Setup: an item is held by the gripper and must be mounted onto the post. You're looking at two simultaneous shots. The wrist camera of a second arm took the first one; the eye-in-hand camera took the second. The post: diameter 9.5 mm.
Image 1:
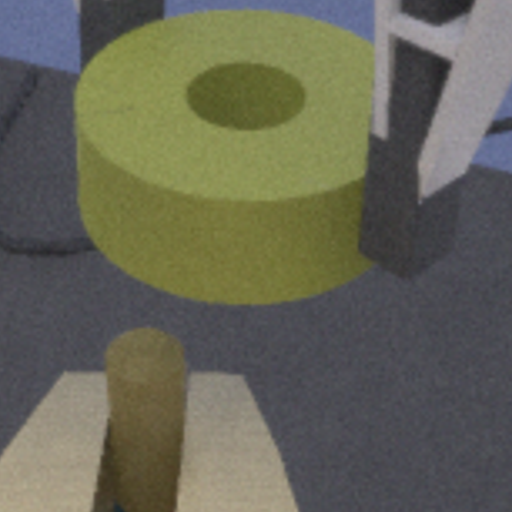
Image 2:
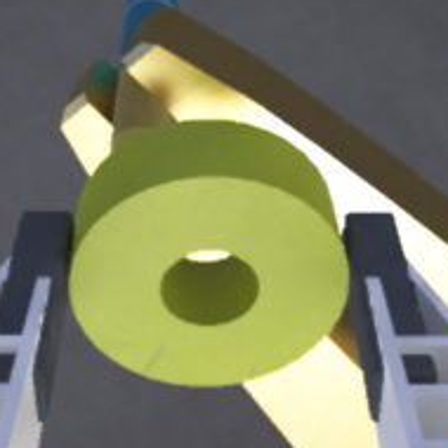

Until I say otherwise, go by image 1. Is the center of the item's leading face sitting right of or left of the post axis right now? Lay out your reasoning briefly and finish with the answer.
Leading end at (242, 195), post at (144, 343)
Gap along the axis ≈ 24.1 mm
Pushed straight on, it lands at (242, 362)
Its miss has a component of 98.1 px right
Scale that way ≈ 8.53 px/mm
Offset = 98.1 / 8.53 = 11.5 mm
Answer: right

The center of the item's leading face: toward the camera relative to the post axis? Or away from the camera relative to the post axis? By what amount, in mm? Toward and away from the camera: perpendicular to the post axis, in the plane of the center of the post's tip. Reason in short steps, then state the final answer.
Image 1: leading end at (242, 195), post at (144, 343)
Image 2: leading end at (206, 225), post at (138, 159)
Let g be the gap along the axis, d the offset away from image 1's camera, and s the offset to the right in image 1
s ≈ 11.5 mm
In image 1 it looks 14.8 mm out along the axis: 0.74 g + 0.67 d - 0.03 s = 14.8
In image 2 it looks 8.0 mm out along the axis: 0.57 g - 0.48 d - 0.66 s = 8.0
Solving: g = 24.0 mm, d = -3.9 mm
Answer: 3.9 mm toward

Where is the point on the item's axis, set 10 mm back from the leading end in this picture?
(245, 119)

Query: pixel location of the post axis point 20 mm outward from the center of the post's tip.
(137, 207)

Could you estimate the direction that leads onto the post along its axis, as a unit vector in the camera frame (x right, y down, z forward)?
[-0.01, 0.86, 0.51]

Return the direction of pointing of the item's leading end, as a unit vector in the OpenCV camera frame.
[-0.04, 0.84, 0.53]

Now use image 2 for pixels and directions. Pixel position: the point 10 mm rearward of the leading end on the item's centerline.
(208, 273)

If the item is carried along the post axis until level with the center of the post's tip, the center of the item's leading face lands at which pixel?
(206, 128)
